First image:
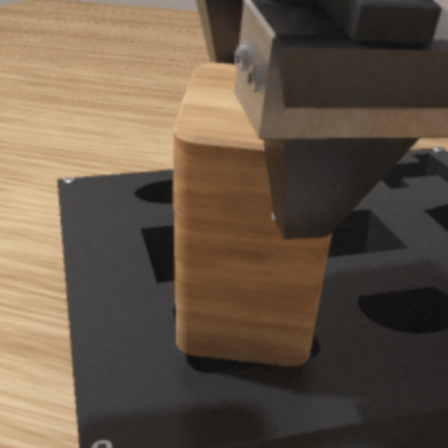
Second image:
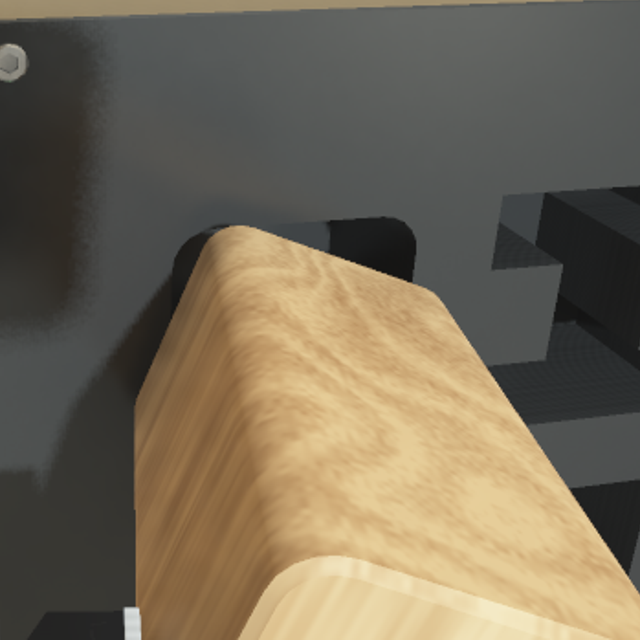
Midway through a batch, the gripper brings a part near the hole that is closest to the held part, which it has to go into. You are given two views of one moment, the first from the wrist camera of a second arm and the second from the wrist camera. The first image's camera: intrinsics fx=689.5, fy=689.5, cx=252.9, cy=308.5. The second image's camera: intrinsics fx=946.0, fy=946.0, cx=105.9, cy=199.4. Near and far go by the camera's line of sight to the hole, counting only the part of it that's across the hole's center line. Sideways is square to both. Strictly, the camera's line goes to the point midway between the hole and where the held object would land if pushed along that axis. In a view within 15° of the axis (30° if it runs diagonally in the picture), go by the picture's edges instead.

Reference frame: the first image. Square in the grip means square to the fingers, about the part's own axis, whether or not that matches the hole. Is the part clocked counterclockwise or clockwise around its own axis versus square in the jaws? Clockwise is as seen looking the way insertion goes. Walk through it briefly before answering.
Across its tip, its midline runs from (187, 309) to (307, 322)
Square in the fingers, that would run from (187, 323) to (304, 308)
So it's rolled about 20° clockwise
=> clockwise

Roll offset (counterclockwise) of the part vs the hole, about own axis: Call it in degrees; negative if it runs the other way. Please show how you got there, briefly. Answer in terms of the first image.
Across its tip, its midline runs from (187, 309) to (307, 322)
Matched to the hole, that would run from (187, 323) to (304, 307)
So it's rolled about 20° clockwise
=> -20

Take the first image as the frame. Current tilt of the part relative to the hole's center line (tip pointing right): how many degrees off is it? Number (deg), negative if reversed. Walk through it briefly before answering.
Tip at (247, 315)
50 mm back along its center line: (259, 170)
If it were straight, that would be at (249, 152)
The difference has a component of 10.0 px right
At about 3.98 px/mm, that's 10.0 / 3.98 = 2.5 mm
Its back end leans asin(2.5 / 50) = 3° that way, so its tip points left
=> -3

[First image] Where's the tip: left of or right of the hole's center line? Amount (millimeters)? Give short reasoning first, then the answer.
Tip at (247, 315), hole at (243, 328)
Gap along the axis ≈ 6.7 mm
Pushed straight in, it lands at (247, 334)
Its miss has a component of 3.3 px right
Scale that way ≈ 3.3 px/mm
Offset = 3.3 / 3.3 = 1.0 mm
=> 1.0 mm right

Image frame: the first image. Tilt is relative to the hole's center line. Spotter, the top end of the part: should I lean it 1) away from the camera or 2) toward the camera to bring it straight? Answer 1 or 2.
1

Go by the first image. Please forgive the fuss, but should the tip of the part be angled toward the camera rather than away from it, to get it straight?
Yes

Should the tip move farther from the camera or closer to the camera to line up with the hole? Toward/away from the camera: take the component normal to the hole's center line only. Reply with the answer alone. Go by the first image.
farther

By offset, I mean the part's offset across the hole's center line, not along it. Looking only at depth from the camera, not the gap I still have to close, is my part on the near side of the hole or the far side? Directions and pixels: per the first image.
It's on the near side.
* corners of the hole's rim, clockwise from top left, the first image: (169, 303), (286, 288), (326, 356), (192, 376)
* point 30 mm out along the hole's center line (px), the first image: (244, 239)
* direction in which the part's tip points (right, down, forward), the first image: [-0.07, 0.72, 0.69]
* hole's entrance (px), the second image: (290, 337)
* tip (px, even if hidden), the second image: (285, 362)
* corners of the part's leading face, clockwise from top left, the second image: (220, 220), (447, 300), (342, 488), (132, 420)
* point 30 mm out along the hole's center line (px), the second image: (375, 451)
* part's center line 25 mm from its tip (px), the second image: (315, 464)
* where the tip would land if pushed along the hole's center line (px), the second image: (269, 340)
